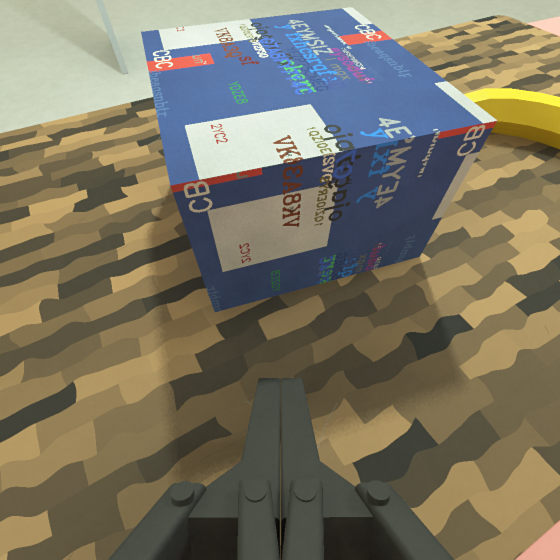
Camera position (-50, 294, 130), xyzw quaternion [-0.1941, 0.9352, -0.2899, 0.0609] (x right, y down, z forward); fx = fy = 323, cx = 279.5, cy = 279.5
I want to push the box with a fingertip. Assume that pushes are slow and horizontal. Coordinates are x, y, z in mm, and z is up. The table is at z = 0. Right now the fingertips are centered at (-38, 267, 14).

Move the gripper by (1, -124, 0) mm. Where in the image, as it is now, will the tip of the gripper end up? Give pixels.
(369, 184)

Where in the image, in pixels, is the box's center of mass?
(287, 150)

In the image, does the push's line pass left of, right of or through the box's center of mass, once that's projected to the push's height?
Right of it

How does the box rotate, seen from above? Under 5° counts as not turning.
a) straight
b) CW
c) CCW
c
